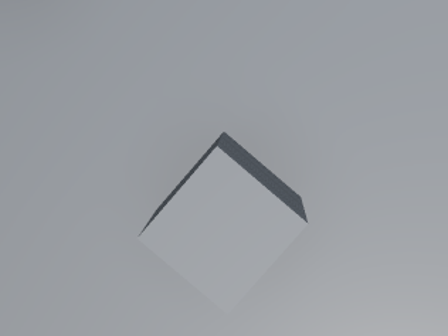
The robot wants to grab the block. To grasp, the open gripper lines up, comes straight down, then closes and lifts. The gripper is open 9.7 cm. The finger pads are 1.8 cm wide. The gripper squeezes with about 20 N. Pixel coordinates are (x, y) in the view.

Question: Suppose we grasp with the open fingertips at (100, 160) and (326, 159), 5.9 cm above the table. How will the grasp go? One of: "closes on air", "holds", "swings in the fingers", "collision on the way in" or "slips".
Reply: closes on air
